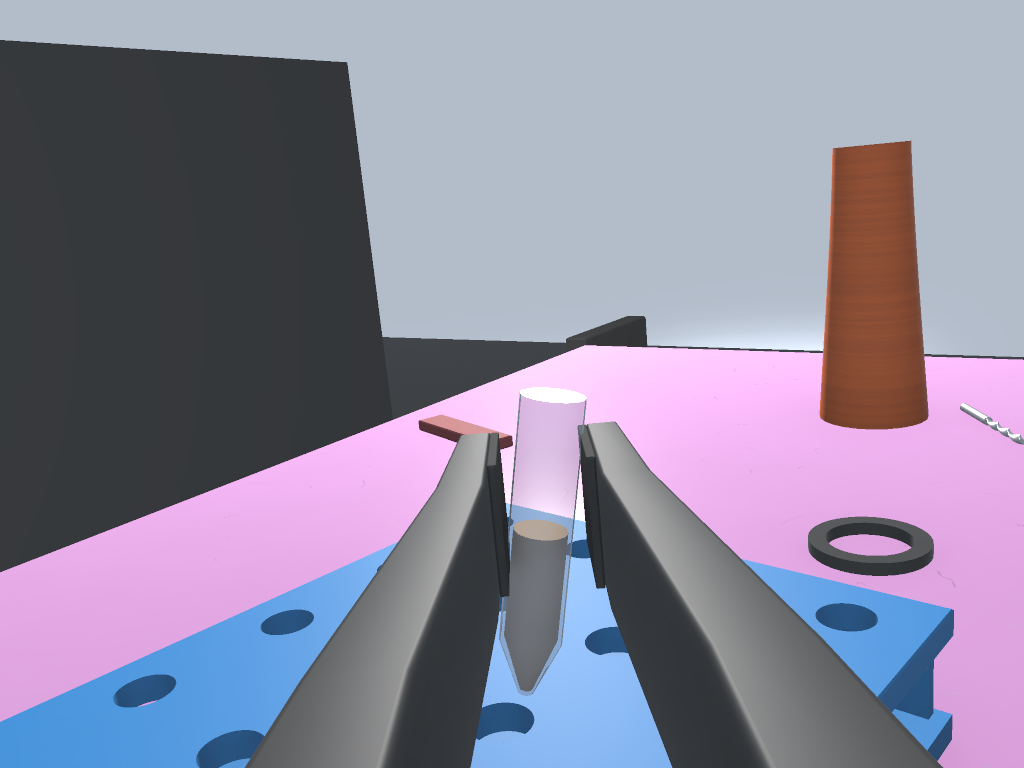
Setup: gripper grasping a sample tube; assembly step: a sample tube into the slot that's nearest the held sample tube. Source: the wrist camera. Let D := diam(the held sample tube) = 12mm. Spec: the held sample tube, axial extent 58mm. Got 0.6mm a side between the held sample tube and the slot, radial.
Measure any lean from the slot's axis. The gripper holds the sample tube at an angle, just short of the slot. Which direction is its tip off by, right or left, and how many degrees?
Left, 10 degrees
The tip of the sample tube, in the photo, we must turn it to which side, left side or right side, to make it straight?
right
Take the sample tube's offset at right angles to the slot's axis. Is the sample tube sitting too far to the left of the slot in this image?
No
